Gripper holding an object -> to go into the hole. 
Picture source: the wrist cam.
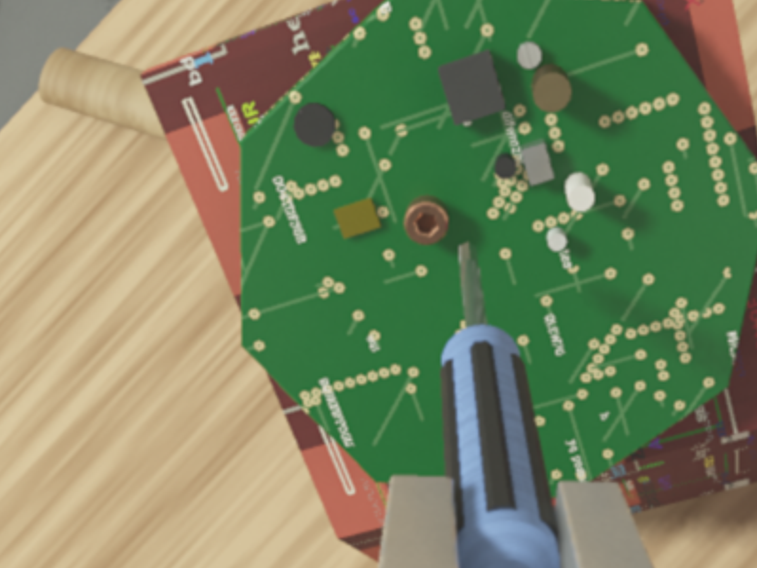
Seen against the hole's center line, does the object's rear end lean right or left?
Right

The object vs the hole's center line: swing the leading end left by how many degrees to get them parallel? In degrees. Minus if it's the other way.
-2.8

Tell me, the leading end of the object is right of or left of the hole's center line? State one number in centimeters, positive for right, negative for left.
+0.79

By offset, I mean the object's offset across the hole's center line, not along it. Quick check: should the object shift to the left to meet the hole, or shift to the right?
It should shift to the left.

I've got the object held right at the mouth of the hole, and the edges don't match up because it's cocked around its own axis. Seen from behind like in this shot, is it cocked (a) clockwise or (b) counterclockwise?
a

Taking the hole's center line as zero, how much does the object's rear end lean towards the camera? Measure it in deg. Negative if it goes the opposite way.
+1.3

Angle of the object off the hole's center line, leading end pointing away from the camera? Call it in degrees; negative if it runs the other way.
+1.3
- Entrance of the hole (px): (426, 224)
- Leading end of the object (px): (467, 250)
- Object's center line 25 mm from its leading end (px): (473, 299)
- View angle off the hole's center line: 17.5°
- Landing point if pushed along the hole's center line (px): (468, 229)
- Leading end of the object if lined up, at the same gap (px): (423, 246)
